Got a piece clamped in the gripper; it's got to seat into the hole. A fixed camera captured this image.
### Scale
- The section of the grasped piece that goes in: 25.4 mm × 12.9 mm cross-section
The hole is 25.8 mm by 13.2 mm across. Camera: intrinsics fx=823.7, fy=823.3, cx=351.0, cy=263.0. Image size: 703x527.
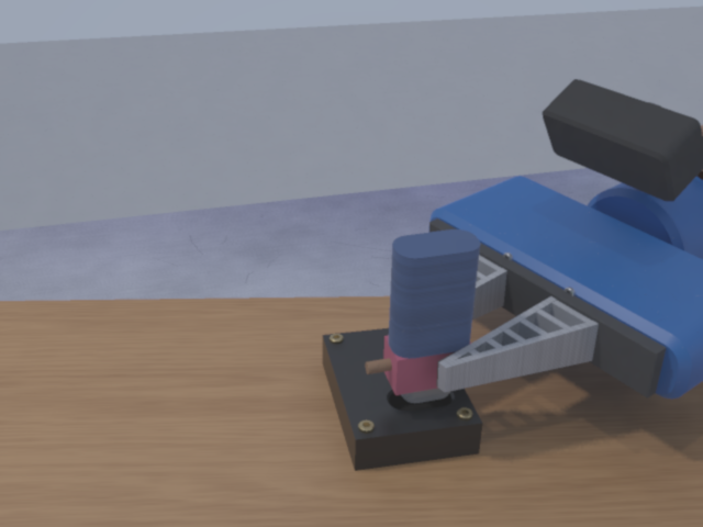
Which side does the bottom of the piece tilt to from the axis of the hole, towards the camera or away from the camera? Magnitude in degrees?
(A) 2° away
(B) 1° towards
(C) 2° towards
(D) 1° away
A

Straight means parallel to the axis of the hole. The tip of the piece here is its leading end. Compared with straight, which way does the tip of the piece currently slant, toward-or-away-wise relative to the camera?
Away from the camera

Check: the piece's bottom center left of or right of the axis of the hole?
Right

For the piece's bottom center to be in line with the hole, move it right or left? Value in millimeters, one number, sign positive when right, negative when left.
-1.9

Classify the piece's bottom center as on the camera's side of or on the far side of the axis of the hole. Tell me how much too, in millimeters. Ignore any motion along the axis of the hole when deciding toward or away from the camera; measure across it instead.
Camera's side, 2.2 mm

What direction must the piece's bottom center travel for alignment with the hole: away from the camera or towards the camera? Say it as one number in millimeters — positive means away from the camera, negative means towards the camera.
+2.2

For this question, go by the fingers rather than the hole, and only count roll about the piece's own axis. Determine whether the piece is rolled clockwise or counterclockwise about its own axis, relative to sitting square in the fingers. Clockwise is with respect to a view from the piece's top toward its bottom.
Clockwise

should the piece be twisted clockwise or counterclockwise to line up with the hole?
clockwise

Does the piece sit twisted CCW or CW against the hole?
It sits twisted 3° CCW.
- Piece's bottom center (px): (425, 393)
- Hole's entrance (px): (420, 396)
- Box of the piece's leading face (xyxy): [403, 384, 447, 403]
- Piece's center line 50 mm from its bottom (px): (433, 289)
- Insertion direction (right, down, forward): [-0.02, 0.87, 0.49]
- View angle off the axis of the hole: 52°
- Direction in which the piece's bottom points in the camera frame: [-0.01, 0.86, 0.52]
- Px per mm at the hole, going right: 2.5
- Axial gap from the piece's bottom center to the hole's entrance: 3.6 mm
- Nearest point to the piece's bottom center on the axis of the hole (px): (421, 389)
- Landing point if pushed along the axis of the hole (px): (424, 400)
